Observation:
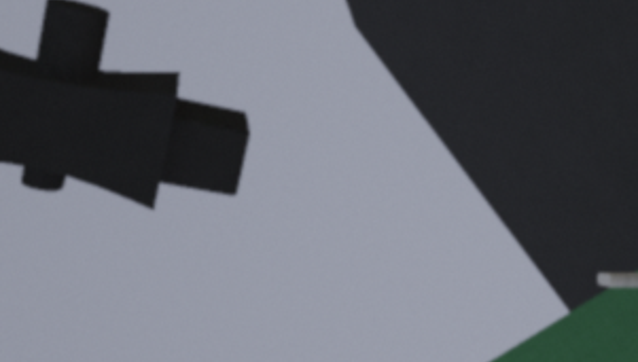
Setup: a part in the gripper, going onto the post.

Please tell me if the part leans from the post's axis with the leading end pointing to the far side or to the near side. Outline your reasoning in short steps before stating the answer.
If it were straight, the part would be seen about 88° from end-on
It's seen about 85° from end-on
Its back end leans 88 - 85 = 3° to the near side, so its leading end points to the far side
So: Far side
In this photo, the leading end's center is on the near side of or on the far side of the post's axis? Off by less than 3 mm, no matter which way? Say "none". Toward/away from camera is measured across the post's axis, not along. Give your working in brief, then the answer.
Leading end at [241, 153], post at [604, 279]
Gap along the axis ≈ 48.3 mm
Pushed straight on, it lands at [588, 172]
Its miss has a component of 19.5 px to the far side
Scale that way ≈ 2.39 px/mm
Offset = 19.5 / 2.39 = 8.2 mm
So: Far side
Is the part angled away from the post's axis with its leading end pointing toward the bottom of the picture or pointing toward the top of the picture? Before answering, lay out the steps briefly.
Leading end at [241, 153]
20 mm back along its center line: [68, 119]
If it were straight, that would be at [66, 143]
The difference has a component of 24.0 px toward the top of the picture
At about 8.14 px/mm, that's 24.0 / 8.14 = 2.9 mm
Its back end leans asin(2.9 / 20) = 8° that way, so its leading end points toward the bottom of the picture
So: Down
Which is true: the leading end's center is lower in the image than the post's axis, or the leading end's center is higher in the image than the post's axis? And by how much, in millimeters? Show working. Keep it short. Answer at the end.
Leading end at [241, 153], post at [604, 279]
Gap along the axis ≈ 48.3 mm
Pushed straight on, it lands at [588, 172]
Its miss has a component of 106.8 px toward the top of the picture
Scale that way ≈ 6.79 px/mm
Offset = 106.8 / 6.79 = 15.7 mm
So: 15.7 mm higher
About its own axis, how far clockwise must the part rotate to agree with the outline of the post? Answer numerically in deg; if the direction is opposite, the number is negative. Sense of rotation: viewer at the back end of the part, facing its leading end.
-17
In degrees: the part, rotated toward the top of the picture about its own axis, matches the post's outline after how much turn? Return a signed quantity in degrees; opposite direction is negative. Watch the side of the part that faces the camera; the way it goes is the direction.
17
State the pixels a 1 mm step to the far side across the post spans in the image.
2.5
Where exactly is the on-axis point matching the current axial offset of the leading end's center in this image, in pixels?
[240, 276]
